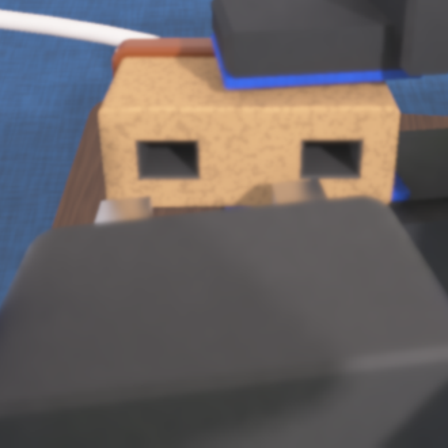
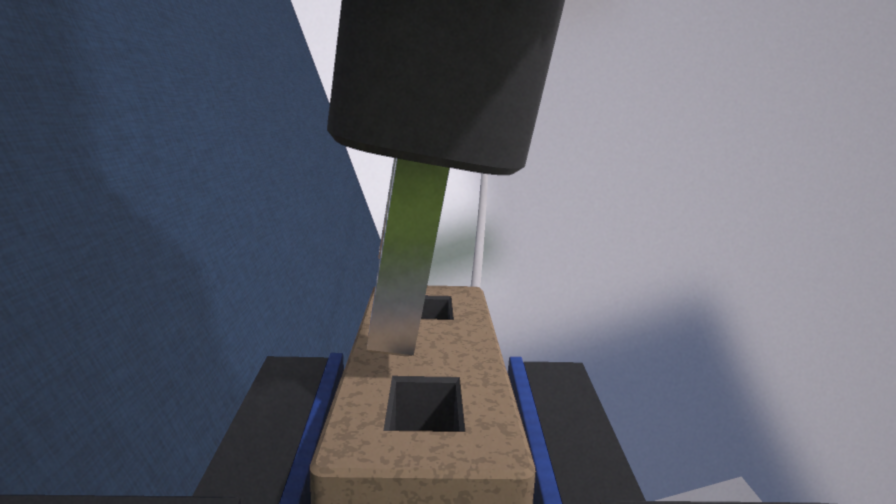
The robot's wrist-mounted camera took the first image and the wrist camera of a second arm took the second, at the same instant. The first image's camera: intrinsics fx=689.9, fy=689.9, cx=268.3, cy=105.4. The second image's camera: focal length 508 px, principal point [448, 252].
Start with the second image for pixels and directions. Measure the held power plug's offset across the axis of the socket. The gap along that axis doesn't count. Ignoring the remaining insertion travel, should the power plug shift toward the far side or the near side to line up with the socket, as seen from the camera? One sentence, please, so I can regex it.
It should shift toward the near side.

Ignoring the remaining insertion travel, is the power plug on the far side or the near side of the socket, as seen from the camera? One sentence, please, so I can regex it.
It is on the far side.

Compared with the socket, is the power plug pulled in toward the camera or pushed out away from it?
Pushed out

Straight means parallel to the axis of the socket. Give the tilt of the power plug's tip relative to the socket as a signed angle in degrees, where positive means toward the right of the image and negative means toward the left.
-9°

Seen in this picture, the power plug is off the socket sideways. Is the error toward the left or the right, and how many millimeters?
Toward the left, 3.8 mm

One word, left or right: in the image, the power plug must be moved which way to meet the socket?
right

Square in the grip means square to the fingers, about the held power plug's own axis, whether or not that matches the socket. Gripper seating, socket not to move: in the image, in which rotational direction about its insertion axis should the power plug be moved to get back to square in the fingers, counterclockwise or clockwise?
Clockwise

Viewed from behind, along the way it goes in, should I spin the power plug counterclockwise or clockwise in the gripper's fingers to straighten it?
clockwise

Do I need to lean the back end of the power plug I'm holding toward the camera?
No.

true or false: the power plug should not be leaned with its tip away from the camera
true

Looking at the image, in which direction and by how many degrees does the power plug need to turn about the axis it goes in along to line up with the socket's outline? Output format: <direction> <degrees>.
clockwise 4
